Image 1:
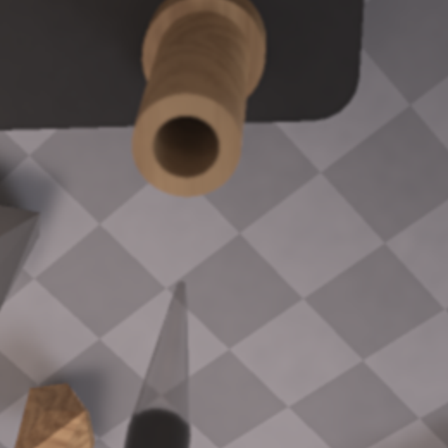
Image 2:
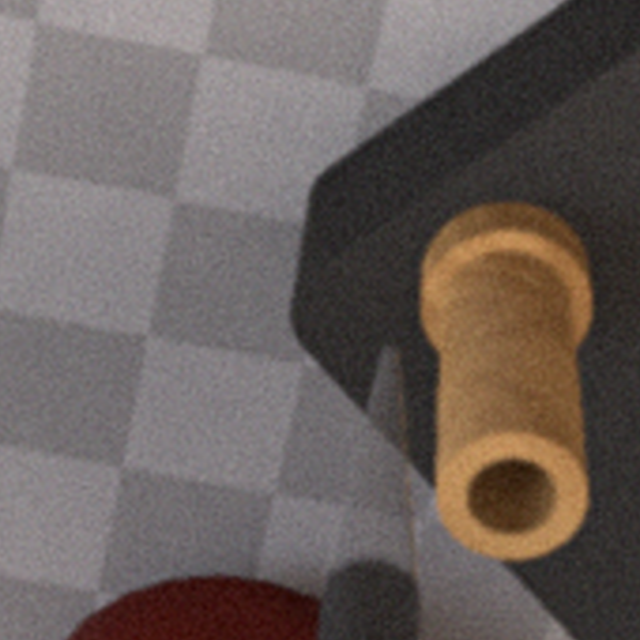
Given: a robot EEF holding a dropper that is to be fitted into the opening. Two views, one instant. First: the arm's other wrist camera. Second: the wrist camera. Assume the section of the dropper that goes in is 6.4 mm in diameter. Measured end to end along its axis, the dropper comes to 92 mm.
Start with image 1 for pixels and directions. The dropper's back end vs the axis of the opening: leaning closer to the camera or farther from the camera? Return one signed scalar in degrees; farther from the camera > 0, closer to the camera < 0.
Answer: 0
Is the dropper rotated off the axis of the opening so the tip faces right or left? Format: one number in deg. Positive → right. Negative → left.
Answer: 0
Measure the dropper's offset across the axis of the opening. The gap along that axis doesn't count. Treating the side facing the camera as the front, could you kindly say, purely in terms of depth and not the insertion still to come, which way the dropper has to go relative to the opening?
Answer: Toward the front
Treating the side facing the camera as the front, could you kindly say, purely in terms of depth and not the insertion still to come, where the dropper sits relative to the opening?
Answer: Behind it
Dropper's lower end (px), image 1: (181, 285)
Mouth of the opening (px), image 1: (186, 147)
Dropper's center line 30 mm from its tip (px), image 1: (158, 435)
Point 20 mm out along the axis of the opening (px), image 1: (170, 228)
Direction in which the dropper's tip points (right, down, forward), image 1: [0.16, -0.60, 0.78]
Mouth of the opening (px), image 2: (512, 496)
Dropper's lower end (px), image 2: (390, 353)
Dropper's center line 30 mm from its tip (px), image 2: (371, 603)
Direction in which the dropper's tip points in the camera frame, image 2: [-0.02, -0.33, 0.94]
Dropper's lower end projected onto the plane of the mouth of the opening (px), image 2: (391, 345)
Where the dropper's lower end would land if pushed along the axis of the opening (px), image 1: (182, 280)
